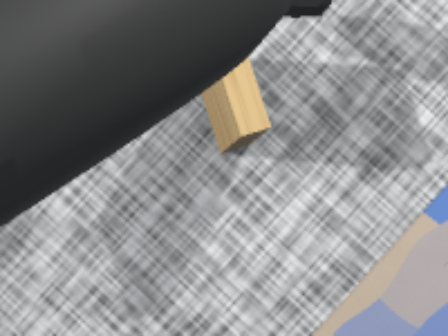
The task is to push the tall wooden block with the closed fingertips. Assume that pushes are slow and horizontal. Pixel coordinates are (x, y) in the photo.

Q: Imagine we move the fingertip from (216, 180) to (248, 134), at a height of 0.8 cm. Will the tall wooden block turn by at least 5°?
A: Yes
